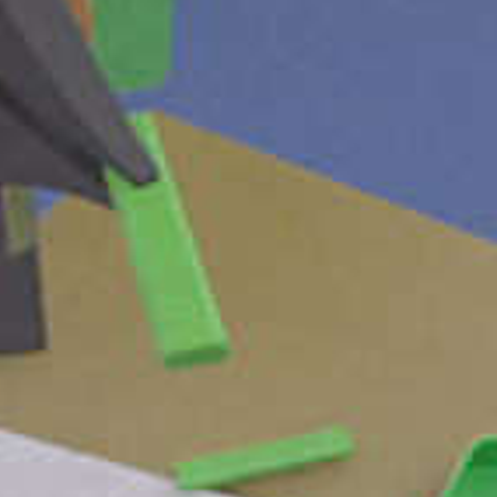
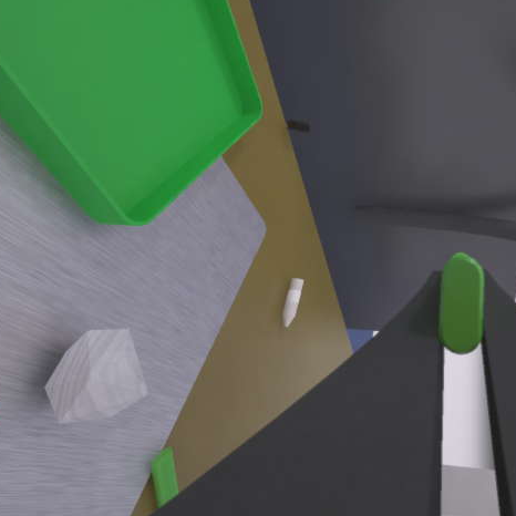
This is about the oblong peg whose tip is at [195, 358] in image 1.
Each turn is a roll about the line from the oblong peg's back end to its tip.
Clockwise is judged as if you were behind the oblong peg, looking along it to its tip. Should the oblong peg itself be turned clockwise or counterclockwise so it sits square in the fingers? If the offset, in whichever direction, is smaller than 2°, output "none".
counterclockwise

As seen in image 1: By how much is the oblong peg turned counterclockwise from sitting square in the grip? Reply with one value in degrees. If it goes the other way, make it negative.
5

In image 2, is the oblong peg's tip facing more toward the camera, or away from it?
away
